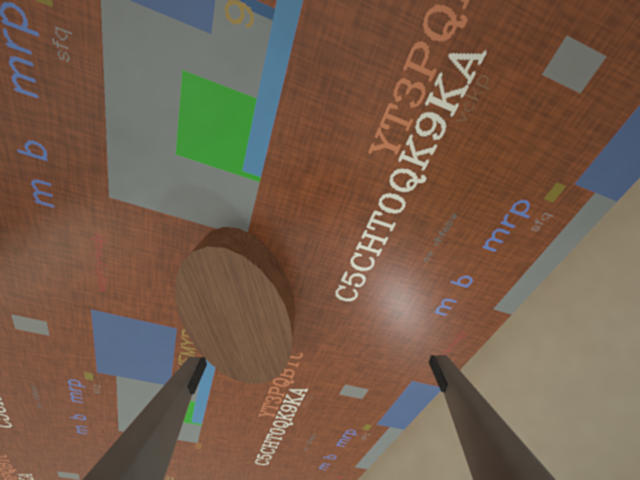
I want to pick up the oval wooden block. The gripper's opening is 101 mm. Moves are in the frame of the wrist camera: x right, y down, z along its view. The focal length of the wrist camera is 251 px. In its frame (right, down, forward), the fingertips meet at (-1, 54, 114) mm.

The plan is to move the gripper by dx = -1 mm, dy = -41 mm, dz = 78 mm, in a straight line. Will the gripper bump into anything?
Yes

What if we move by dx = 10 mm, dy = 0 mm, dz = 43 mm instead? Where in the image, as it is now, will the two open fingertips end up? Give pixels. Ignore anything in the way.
(254, 327) and (416, 326)

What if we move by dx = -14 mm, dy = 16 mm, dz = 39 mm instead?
(211, 355) and (377, 354)
